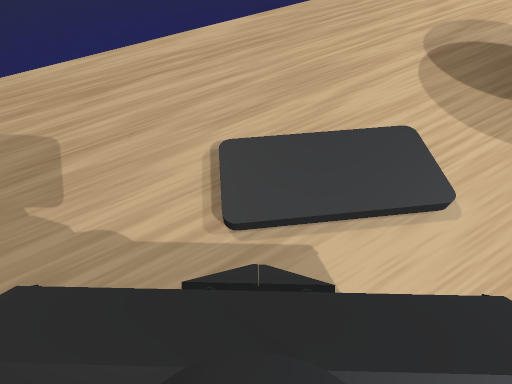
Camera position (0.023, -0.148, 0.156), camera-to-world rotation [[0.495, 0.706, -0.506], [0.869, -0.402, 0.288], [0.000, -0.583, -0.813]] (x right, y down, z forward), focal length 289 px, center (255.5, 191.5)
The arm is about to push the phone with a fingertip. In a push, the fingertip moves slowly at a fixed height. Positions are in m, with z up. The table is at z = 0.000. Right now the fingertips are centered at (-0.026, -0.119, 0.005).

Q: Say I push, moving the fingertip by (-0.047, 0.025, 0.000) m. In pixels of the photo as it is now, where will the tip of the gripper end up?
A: (254, 189)

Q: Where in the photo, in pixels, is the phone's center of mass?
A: (328, 172)

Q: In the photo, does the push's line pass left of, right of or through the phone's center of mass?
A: Left of it

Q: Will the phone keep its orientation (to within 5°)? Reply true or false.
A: false

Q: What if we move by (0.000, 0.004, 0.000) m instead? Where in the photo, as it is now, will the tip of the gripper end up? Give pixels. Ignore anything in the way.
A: (264, 265)
